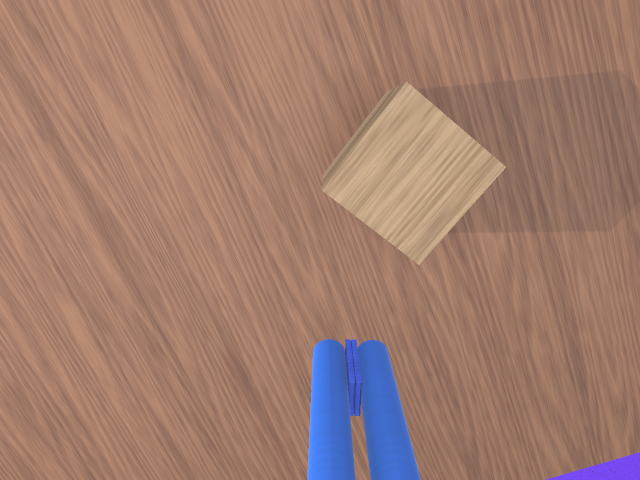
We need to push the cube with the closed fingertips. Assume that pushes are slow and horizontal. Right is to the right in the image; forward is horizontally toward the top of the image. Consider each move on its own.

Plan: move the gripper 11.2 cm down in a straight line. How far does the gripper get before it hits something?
All the way

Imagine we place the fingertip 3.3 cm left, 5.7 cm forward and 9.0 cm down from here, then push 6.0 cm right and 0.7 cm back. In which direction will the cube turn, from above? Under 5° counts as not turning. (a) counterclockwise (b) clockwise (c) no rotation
a

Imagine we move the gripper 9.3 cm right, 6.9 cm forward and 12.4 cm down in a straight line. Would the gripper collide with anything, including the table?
Yes

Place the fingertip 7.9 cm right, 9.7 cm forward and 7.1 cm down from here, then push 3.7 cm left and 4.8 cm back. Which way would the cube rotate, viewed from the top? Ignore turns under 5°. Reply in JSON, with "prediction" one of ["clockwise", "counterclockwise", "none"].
{"prediction": "clockwise"}

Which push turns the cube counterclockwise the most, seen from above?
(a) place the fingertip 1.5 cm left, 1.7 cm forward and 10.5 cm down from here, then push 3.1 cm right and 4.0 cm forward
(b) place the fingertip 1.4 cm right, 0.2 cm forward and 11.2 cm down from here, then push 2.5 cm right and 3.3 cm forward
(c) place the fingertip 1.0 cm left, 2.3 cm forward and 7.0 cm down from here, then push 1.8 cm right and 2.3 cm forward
(b)

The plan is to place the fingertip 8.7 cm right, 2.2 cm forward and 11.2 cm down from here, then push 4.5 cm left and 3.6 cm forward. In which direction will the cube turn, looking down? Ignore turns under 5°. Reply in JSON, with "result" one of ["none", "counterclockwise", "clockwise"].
{"result": "counterclockwise"}
